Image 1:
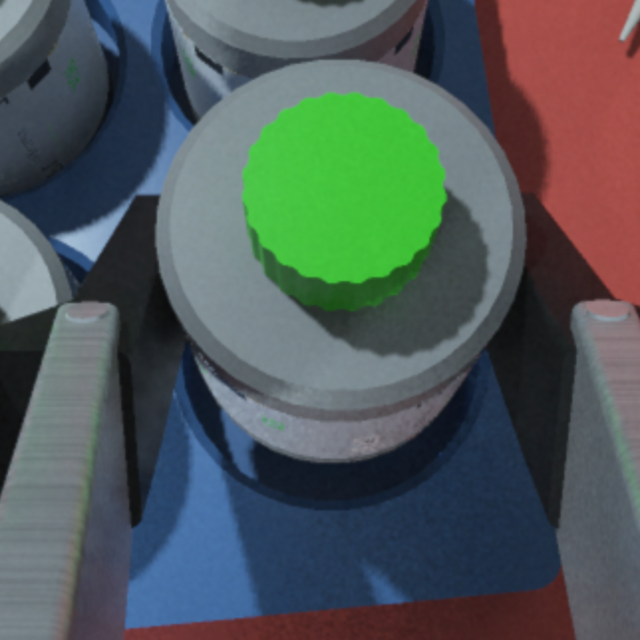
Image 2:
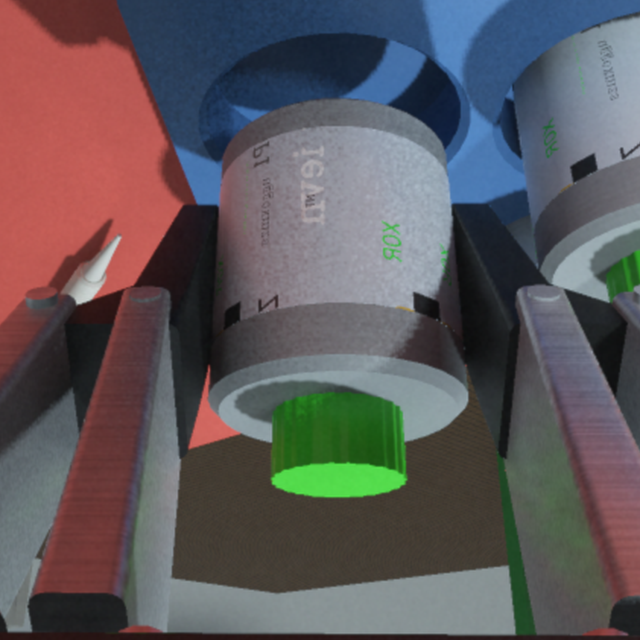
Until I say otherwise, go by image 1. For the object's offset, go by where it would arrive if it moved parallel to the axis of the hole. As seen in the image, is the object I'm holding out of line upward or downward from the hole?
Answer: upward
